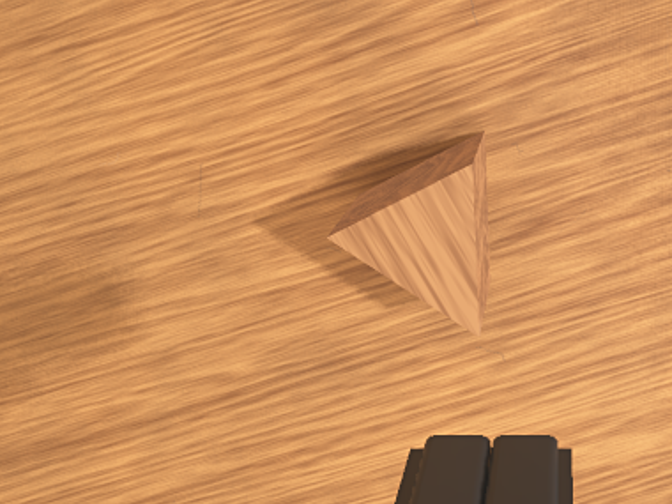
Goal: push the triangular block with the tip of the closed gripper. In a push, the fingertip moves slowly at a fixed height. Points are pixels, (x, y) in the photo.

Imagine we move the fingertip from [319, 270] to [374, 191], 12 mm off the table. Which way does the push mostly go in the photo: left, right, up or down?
up

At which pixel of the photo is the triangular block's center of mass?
[436, 224]

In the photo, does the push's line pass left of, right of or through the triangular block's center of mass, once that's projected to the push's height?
Left of it

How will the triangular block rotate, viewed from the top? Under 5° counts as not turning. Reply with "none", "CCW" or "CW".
CW
